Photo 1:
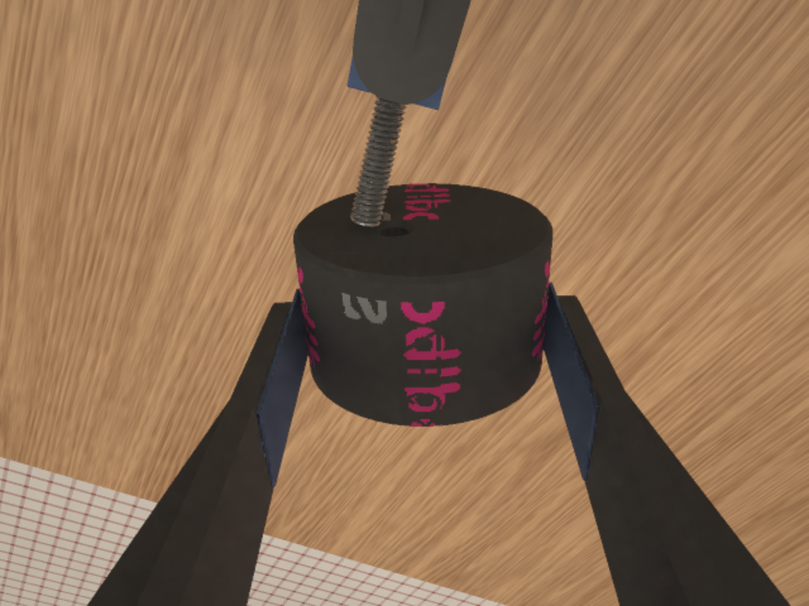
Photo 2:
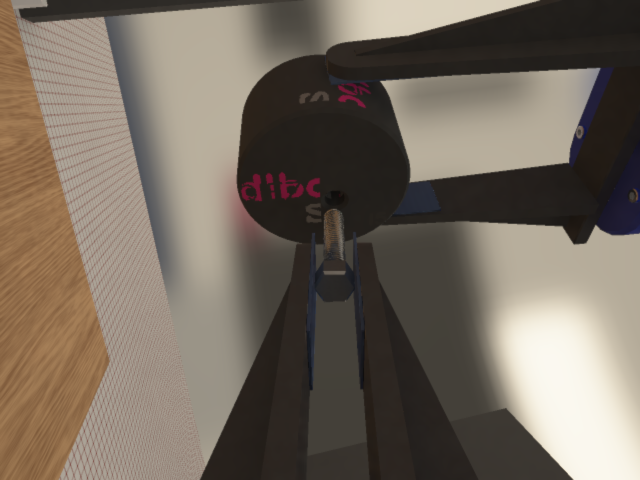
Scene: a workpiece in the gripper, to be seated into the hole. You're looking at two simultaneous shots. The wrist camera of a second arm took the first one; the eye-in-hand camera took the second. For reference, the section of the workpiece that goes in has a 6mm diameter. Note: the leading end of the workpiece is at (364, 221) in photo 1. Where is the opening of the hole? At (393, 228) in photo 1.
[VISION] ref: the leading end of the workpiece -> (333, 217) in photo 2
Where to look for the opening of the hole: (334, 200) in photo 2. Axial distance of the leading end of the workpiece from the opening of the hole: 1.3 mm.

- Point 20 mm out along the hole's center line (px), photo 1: (388, 123)
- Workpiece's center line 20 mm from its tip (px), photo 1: (387, 117)
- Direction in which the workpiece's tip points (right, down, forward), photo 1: [-0.24, 0.88, 0.42]
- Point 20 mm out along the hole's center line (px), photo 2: (340, 248)
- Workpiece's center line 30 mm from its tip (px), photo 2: (334, 271)
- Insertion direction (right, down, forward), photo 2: [-0.07, -0.72, 0.69]
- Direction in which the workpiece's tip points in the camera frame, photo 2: [0.00, -0.52, 0.86]
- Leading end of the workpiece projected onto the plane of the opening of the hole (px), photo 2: (333, 214)
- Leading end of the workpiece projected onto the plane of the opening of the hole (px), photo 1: (365, 227)
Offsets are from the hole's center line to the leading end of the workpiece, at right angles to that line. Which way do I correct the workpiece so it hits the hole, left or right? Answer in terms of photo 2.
right
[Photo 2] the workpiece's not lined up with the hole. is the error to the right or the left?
to the left
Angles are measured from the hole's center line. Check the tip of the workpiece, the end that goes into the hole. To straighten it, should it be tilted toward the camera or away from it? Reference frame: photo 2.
Toward the camera
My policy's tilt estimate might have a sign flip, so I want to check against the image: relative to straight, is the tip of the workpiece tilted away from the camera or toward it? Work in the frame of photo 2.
The tip is tilted away from the camera.
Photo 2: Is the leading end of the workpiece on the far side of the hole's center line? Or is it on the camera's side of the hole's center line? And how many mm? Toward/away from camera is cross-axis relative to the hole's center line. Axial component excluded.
Far side, 5.5 mm
